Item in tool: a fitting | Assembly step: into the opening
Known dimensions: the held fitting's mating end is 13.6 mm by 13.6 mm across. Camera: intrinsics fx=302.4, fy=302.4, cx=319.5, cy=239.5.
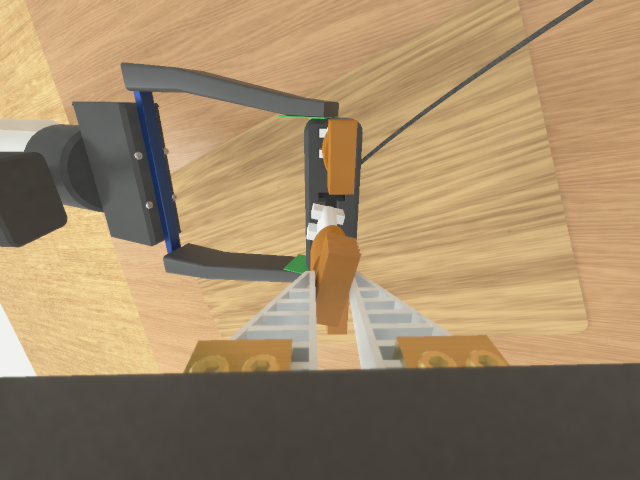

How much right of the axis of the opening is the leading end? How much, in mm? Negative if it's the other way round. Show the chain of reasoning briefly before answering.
Leading end at (324, 219), opening at (331, 205)
Gap along the axis ≈ 29.3 mm
Pushed straight in, it lands at (322, 201)
Its miss has a component of 8.5 px left
Scale that way ≈ 1.84 px/mm
Offset = 8.5 / 1.84 = 4.6 mm
=> -4.6
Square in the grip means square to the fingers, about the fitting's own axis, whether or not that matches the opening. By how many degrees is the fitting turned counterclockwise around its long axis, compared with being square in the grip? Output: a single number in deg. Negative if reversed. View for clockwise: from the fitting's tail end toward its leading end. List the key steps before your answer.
Across its leading end, its midline runs from (310, 217) to (338, 222)
Square in the fingers, that would run from (310, 220) to (338, 219)
So it's rolled about 13° clockwise
=> -13
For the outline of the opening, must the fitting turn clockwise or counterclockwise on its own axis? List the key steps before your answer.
Across its leading end, its midline runs from (310, 217) to (338, 222)
Matched to the opening, that would run from (310, 220) to (338, 219)
So it's rolled about 13° clockwise
=> Counterclockwise
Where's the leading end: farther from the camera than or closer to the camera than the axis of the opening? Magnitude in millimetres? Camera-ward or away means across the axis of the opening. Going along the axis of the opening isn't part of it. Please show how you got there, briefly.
Leading end at (324, 219), opening at (331, 205)
Gap along the axis ≈ 29.3 mm
Pushed straight in, it lands at (322, 201)
Its miss has a component of 5.7 px closer to the camera
Scale that way ≈ 1.77 px/mm
Offset = 5.7 / 1.77 = 3.2 mm
=> Closer, 3.2 mm
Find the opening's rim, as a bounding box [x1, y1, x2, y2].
[318, 192, 345, 218]
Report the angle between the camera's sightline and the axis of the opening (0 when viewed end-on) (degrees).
18 degrees
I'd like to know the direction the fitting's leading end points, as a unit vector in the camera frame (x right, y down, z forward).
[-0.03, -0.41, 0.91]
